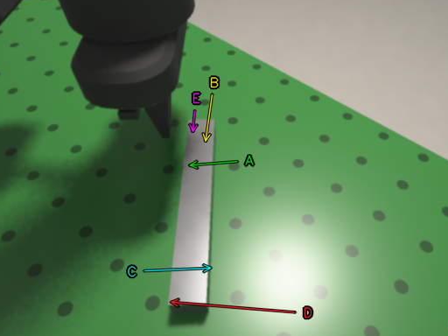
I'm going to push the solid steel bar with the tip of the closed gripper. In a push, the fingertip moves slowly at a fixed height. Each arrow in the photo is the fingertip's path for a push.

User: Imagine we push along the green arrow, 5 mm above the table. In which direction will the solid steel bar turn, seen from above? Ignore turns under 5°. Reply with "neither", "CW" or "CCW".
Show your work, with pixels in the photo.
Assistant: The push goes from [237, 161] to [190, 165].
In the photo, it goes mostly left.
The center of mass is at [197, 201].
The push's line passes above the center of mass.
Pushing left, above the center of mass, turns it counterclockwise.
Answer: CCW
